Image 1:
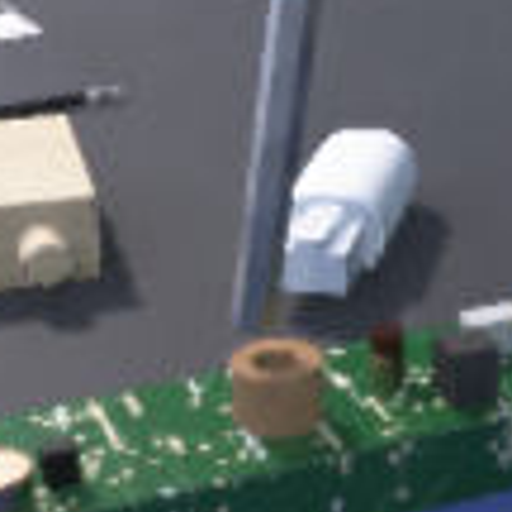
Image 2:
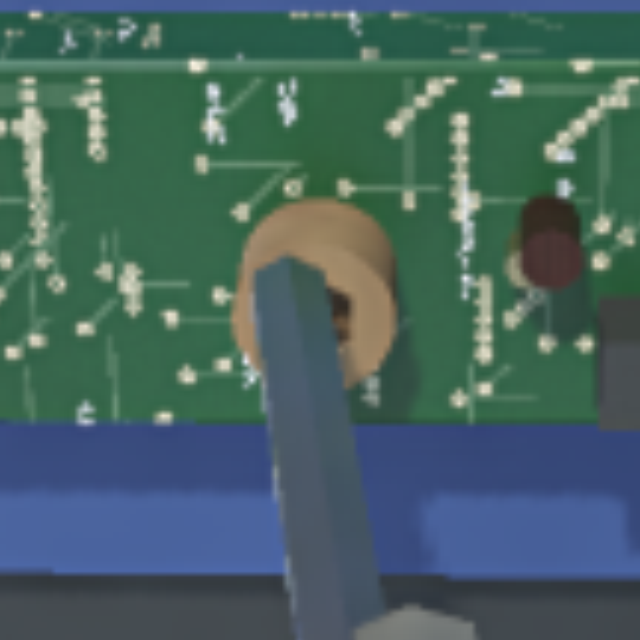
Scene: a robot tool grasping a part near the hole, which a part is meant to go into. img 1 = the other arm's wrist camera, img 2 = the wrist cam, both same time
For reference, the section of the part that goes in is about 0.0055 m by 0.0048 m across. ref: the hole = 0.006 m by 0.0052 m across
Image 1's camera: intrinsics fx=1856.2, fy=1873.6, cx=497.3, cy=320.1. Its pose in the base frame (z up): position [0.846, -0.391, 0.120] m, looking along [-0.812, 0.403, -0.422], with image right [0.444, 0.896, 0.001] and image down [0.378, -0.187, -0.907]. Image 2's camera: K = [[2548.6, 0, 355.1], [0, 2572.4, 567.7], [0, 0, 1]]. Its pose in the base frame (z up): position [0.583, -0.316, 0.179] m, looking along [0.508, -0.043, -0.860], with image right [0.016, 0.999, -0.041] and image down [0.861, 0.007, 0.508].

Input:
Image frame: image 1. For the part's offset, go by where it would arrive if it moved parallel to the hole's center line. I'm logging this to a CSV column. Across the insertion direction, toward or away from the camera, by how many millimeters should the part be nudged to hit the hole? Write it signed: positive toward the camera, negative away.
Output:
3
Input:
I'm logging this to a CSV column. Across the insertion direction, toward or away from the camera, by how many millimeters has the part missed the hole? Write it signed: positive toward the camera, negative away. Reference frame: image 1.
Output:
-3
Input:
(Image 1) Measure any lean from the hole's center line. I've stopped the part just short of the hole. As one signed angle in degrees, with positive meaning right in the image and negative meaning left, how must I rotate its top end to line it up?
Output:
-10°
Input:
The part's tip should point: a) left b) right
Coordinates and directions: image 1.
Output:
b
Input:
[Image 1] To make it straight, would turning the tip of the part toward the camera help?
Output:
Yes
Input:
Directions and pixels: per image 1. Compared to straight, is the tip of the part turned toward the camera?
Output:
No
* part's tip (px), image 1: (252, 327)
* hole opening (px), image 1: (276, 359)
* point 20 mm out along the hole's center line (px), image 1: (267, 201)
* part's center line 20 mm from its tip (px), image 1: (273, 174)
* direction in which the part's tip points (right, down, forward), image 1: [-0.18, 0.88, 0.45]
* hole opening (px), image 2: (313, 320)
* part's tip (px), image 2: (287, 287)
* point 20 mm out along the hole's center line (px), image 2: (295, 461)
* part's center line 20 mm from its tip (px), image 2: (314, 460)
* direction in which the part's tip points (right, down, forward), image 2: [-0.10, -0.60, 0.79]
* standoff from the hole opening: 3 mm
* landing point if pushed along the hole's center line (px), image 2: (290, 269)
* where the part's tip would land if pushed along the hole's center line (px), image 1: (253, 349)
